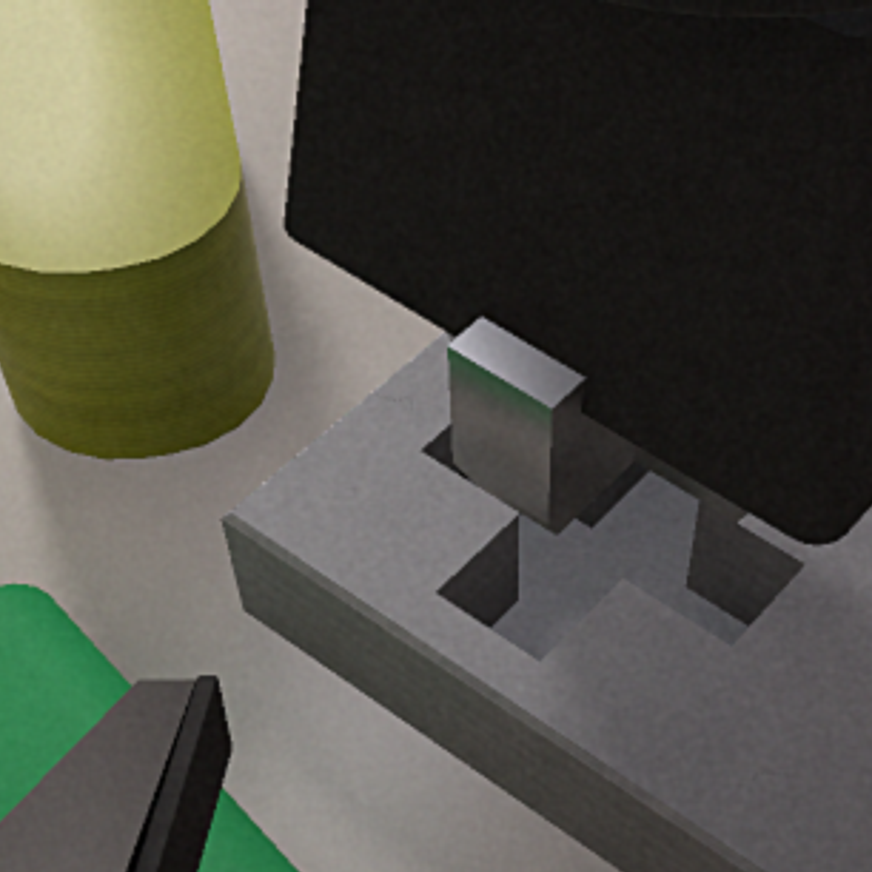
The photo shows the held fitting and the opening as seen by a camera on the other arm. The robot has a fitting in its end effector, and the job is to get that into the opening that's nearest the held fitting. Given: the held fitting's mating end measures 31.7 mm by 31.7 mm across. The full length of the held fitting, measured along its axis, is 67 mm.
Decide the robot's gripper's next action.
It's lined up and straight, so push it straight in.
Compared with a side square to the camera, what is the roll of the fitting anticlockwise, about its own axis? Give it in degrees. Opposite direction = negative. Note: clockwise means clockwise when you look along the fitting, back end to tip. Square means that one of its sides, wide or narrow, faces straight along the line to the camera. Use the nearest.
-33.1
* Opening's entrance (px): (609, 506)
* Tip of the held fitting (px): (623, 408)
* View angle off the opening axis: 41.6°
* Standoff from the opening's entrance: 11 mm
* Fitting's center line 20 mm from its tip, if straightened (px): (641, 198)
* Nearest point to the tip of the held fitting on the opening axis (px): (617, 413)
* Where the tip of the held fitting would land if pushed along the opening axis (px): (615, 501)
